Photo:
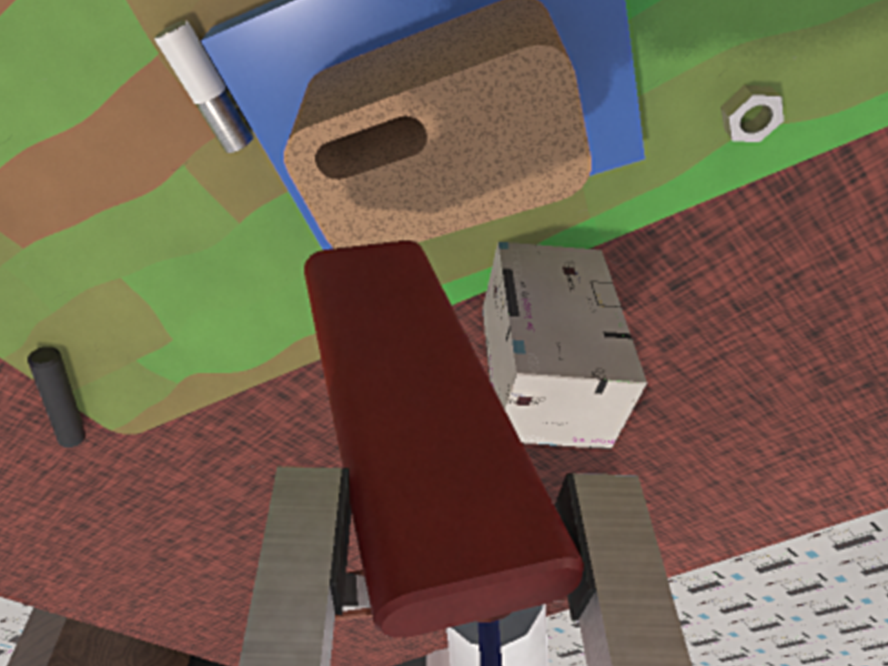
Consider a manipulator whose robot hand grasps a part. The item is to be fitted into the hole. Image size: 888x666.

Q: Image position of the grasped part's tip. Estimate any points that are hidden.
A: (364,261)
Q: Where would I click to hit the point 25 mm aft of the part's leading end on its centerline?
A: (380,307)
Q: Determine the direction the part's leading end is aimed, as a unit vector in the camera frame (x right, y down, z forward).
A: [-0.24, -0.60, 0.77]
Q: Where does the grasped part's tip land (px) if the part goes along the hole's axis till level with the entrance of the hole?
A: (371,206)
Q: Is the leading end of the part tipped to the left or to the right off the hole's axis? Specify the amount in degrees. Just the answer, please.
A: 14 degrees left
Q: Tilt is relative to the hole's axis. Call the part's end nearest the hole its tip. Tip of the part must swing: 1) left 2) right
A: 2
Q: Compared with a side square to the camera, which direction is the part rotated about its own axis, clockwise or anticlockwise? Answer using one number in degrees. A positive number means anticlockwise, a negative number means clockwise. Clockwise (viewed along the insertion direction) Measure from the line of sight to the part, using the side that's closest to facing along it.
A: -14
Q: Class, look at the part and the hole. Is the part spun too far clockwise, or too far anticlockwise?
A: clockwise
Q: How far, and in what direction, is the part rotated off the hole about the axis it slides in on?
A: 22 degrees clockwise
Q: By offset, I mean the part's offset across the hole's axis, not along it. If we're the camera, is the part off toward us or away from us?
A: away from us
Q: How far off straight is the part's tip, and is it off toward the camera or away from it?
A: 8°, away from the camera
